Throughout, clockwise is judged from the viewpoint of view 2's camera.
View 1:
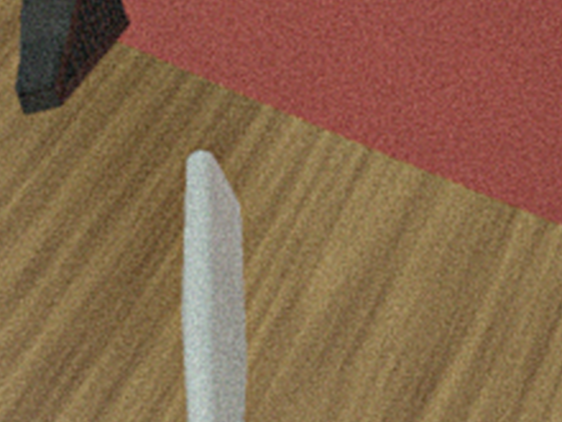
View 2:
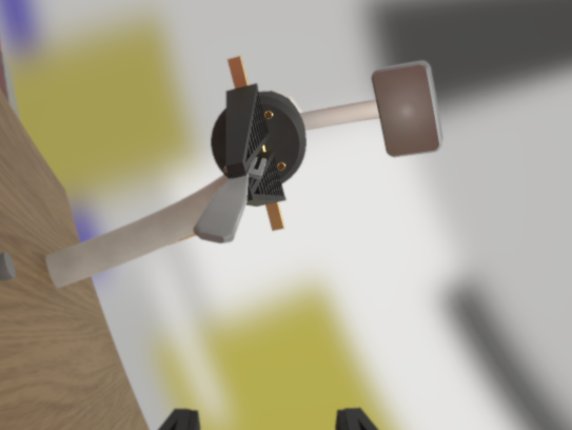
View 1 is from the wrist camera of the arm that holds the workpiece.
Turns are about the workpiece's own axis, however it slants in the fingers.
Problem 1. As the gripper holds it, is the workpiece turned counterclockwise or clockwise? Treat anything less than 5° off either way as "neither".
clockwise
